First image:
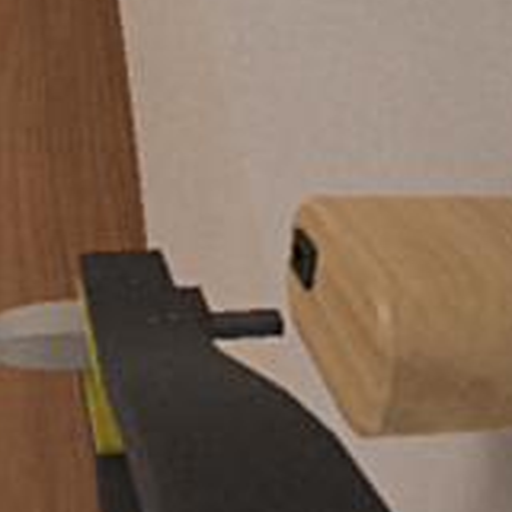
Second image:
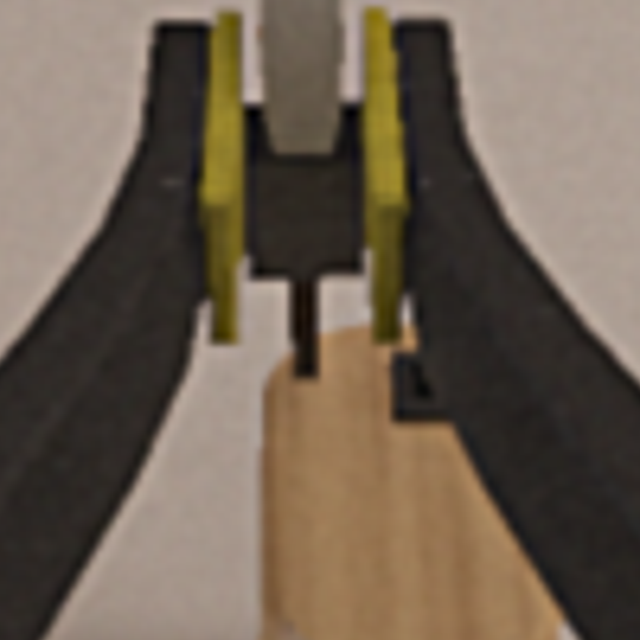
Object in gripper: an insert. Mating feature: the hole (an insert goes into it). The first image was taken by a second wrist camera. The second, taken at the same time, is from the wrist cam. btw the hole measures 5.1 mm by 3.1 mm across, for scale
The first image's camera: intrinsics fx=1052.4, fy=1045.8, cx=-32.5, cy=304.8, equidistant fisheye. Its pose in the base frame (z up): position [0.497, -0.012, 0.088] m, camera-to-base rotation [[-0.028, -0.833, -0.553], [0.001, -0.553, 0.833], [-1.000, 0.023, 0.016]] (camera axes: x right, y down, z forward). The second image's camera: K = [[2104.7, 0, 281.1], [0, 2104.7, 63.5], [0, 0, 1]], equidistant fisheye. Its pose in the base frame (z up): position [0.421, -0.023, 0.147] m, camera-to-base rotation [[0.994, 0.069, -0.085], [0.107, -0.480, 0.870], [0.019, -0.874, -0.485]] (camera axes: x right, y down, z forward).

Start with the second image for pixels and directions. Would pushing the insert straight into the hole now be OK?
Not yet. Shift the insert 10.2 mm right and 0.9 mm away from the camera. Then slide it straight in.

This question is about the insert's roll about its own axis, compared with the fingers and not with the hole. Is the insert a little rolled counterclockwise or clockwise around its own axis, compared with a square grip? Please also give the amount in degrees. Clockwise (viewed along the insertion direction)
Unclear from this view: probably between 14.0° clockwise and 30.0° counterclockwise. I'd look again from closer, or from another side.
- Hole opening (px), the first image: (299, 258)
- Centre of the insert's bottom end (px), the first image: (281, 322)
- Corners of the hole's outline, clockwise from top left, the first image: (295, 241), (305, 256), (303, 275), (293, 260)
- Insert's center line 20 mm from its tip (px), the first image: (148, 329)
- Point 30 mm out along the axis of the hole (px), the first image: (93, 262)
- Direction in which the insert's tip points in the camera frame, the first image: [1.00, -0.06, -0.03]
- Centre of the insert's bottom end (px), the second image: (305, 364)
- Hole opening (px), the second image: (430, 380)
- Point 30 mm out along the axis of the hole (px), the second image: (453, 58)
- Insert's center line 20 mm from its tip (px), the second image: (303, 154)
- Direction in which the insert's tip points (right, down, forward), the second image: [0.02, 0.87, 0.49]
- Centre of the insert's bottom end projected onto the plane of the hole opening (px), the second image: (305, 381)
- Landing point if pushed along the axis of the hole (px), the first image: (292, 321)
